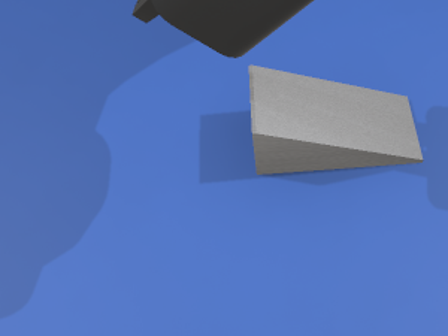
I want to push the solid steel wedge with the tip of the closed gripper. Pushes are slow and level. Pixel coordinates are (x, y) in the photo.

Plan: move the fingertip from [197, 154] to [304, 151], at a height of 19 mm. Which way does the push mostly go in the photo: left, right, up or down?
right

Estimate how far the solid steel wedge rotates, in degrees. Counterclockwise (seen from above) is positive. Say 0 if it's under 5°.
34
